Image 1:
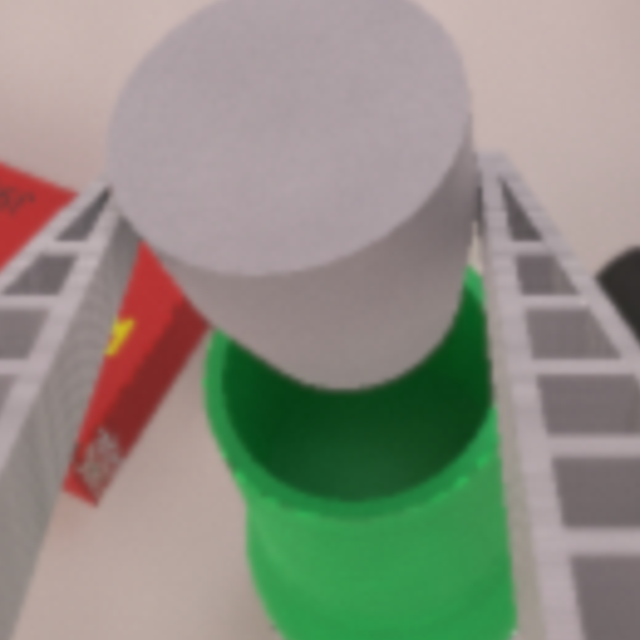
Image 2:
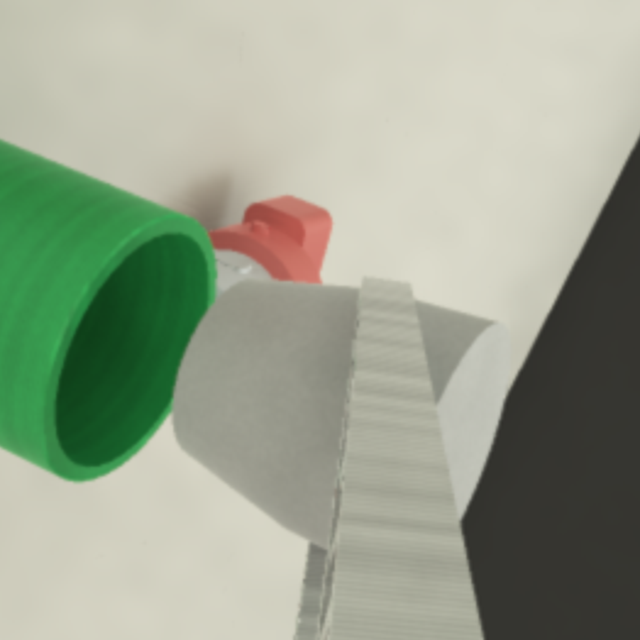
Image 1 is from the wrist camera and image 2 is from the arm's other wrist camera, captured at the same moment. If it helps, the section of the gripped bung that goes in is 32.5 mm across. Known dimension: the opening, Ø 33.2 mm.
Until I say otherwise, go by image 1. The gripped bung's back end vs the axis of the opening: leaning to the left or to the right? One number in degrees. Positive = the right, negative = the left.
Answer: -5

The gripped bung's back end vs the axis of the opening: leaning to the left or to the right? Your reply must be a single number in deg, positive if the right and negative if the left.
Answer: -5

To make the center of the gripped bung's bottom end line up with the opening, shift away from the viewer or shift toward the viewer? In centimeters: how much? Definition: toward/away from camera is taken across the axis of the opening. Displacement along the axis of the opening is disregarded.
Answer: Toward, 0.38 cm

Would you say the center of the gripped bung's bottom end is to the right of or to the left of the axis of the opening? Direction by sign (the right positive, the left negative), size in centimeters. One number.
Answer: 0.13

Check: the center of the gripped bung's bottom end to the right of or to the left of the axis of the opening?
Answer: Right
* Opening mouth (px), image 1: (359, 364)
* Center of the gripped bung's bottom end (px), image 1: (353, 287)
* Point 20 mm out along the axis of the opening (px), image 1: (339, 279)
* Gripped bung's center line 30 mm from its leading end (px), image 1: (292, 131)
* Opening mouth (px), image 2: (138, 351)
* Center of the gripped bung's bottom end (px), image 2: (228, 368)
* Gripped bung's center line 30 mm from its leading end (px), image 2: (433, 446)
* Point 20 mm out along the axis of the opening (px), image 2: (269, 410)
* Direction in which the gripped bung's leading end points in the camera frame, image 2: [-0.90, -0.32, 0.30]
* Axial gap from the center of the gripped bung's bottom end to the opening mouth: 1.13 cm
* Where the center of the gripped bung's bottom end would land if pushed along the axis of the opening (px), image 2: (156, 336)
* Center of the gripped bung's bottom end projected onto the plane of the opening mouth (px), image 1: (363, 333)

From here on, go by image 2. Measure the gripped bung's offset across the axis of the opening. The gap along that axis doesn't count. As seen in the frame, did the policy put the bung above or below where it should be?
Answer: Above

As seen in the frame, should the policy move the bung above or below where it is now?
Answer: Below
